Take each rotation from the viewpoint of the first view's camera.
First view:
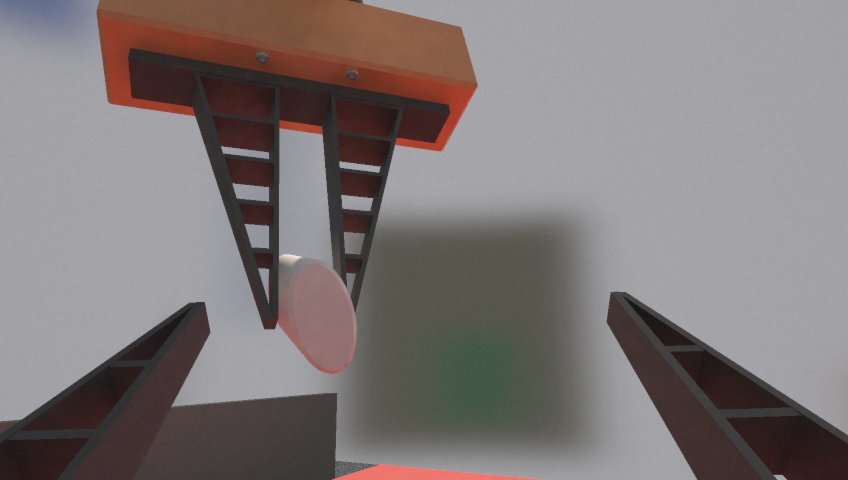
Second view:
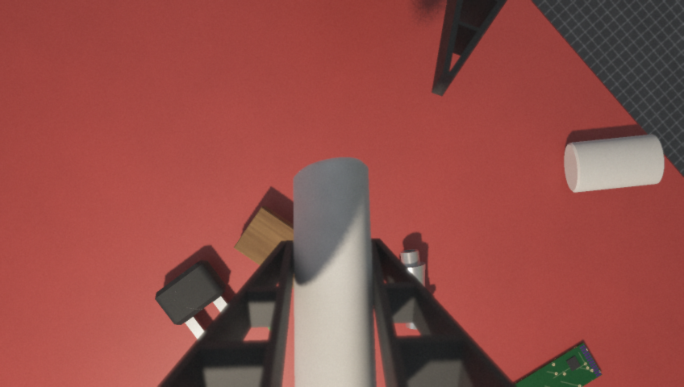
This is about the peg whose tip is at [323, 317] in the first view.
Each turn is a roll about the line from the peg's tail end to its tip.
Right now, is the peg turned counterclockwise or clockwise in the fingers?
Counterclockwise
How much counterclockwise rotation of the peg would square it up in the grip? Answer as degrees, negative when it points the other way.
-18
